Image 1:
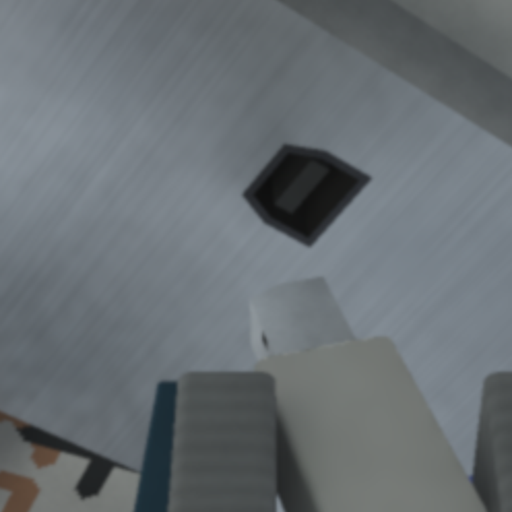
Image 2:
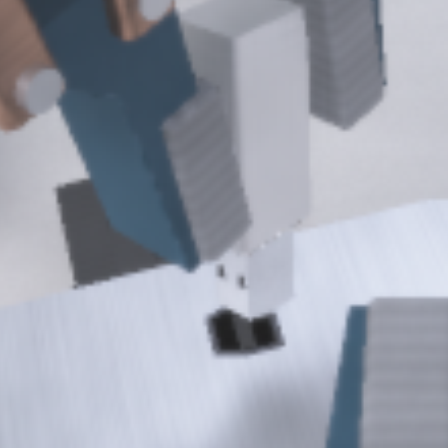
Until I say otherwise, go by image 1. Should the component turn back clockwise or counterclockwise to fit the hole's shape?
clockwise

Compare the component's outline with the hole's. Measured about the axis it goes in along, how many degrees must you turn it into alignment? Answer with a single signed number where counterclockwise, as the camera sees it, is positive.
-36 degrees

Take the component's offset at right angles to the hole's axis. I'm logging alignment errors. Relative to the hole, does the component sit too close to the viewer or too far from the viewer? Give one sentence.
It sits too far from the viewer.

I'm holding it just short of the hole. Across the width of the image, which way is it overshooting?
To the left.

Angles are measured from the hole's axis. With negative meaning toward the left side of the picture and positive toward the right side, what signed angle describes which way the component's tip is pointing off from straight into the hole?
-12°

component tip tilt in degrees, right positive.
-12

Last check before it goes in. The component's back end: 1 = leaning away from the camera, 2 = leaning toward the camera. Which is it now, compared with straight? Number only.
2

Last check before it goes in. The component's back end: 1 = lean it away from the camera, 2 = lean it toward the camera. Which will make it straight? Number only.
1

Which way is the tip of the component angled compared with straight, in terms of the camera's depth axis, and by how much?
Away from the camera, 2°
